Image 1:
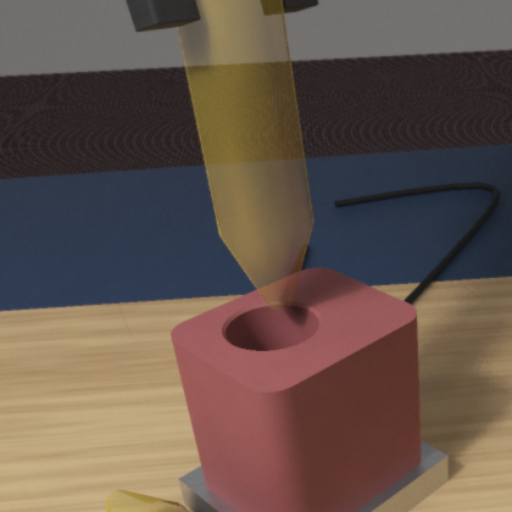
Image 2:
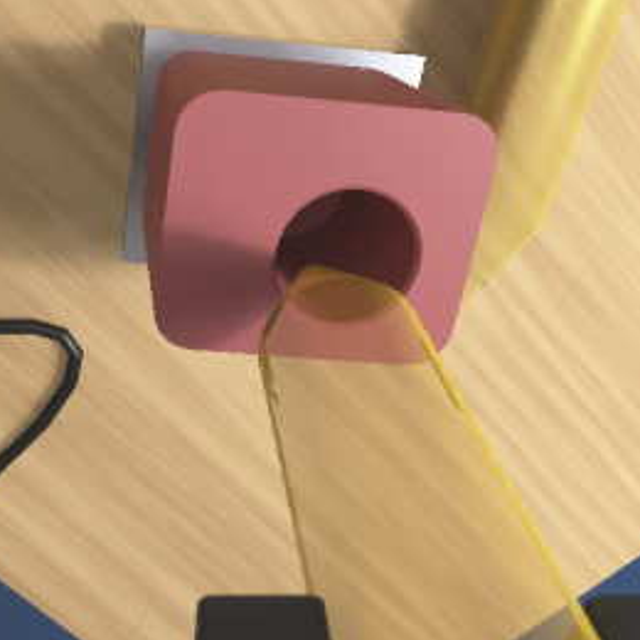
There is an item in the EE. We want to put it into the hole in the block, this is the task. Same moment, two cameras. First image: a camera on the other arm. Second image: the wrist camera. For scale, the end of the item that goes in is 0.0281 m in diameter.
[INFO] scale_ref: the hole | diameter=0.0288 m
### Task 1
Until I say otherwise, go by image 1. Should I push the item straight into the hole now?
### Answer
No. Swing the item's rear end 6° to the near side, pivoting on its tip. Move the item 0.3 cm left and 0.7 cm to the near side. Then push it straight in.
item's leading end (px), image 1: (280, 304)
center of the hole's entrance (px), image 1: (272, 324)
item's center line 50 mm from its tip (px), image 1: (252, 144)
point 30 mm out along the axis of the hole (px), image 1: (258, 234)
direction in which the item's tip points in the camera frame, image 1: [0.07, 0.89, 0.46]
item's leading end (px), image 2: (313, 280)
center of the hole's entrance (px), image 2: (346, 259)
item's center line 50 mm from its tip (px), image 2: (373, 440)
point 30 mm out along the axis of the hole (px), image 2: (393, 322)
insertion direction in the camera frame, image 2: [-0.05, -0.37, 0.93]
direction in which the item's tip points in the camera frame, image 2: [0.00, -0.46, 0.89]
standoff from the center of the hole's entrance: 0.3 cm
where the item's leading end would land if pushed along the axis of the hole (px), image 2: (310, 275)
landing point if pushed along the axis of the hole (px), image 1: (281, 312)
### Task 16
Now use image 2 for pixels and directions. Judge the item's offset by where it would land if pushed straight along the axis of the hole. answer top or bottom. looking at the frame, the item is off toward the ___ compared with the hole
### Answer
bottom
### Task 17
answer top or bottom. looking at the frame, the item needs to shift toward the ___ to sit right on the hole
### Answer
top
